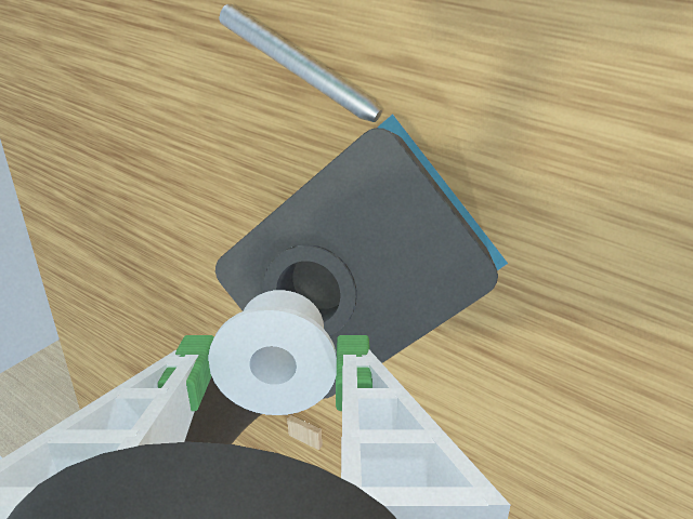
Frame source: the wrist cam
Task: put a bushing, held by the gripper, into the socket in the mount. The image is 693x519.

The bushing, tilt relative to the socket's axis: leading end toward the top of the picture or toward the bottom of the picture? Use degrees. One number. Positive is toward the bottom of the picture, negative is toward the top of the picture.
-12
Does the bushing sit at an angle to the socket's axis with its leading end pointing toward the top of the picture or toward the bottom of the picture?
up
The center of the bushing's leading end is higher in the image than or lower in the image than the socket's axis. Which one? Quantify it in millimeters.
0.5 mm higher
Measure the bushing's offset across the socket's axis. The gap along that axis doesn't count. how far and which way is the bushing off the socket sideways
3.0 mm right
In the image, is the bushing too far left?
No
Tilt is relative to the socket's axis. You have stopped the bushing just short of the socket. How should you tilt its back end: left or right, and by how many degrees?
Left, 12°
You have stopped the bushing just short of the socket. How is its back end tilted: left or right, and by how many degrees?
Right, 12°
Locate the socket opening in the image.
[307, 293]
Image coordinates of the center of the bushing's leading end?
[282, 326]
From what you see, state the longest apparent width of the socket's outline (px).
67
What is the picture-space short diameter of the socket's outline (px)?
61
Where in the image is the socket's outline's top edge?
[307, 261]
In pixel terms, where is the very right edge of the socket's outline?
[340, 295]
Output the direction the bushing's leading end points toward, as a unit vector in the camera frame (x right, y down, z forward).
[0.00, -0.41, 0.91]
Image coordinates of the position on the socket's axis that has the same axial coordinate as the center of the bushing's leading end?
[272, 327]
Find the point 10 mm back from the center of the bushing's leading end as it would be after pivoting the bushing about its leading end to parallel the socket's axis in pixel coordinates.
[270, 339]
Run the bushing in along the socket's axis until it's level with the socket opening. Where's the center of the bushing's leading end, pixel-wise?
[315, 292]
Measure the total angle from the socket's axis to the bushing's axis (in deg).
17
